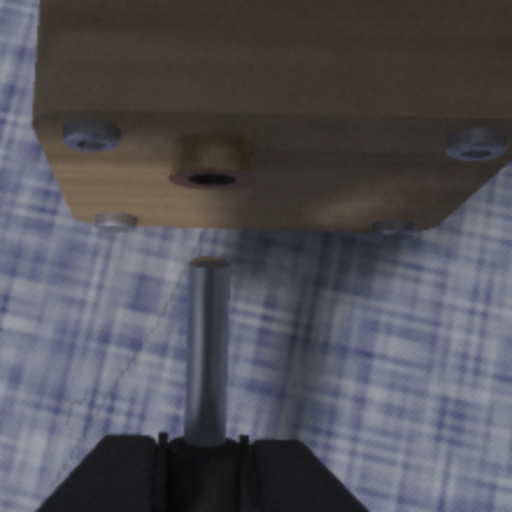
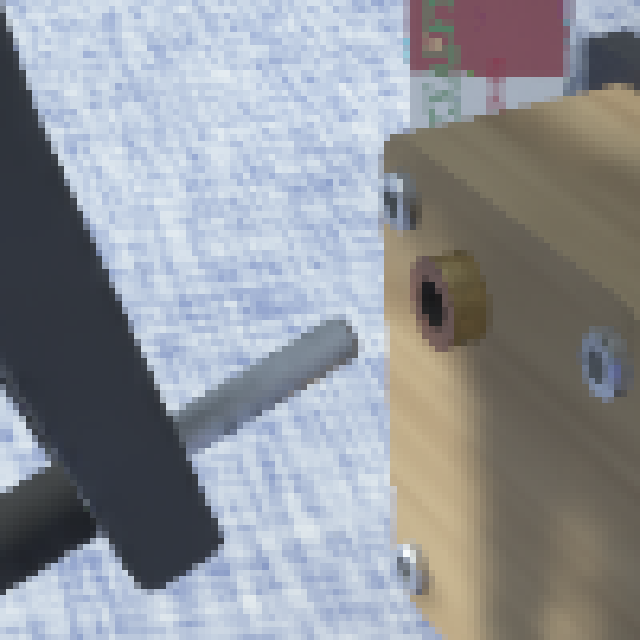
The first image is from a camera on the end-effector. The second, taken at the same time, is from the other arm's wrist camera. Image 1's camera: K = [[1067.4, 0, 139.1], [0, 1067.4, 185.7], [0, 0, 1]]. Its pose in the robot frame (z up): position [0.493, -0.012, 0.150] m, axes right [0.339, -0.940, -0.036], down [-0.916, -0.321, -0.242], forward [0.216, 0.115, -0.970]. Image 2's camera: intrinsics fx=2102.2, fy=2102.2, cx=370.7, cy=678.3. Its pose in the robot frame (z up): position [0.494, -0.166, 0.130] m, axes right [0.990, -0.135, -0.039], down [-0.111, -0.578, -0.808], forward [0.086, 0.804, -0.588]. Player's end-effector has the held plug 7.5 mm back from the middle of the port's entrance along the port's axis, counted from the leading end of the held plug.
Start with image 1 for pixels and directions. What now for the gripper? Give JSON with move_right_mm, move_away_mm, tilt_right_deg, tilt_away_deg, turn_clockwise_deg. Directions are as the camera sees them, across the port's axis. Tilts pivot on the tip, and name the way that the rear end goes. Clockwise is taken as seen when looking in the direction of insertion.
{"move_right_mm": 0.1, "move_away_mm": -0.7, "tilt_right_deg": 0, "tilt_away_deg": -19, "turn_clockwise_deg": 0}
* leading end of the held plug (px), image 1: x=209, y=258
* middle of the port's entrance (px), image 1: x=212, y=179
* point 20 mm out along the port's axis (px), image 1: x=208, y=393
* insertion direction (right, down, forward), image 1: [0.03, -0.97, 0.24]
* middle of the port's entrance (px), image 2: x=432, y=304
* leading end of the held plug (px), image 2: x=351, y=332
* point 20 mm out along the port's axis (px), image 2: x=211, y=360
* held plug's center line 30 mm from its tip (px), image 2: x=41, y=520
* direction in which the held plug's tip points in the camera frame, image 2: [0.84, -0.53, 0.12]
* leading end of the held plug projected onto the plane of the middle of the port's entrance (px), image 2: x=432, y=312
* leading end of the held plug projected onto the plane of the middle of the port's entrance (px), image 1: x=211, y=181
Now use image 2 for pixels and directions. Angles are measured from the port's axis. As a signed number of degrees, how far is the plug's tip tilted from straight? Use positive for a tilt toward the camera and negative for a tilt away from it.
+9°
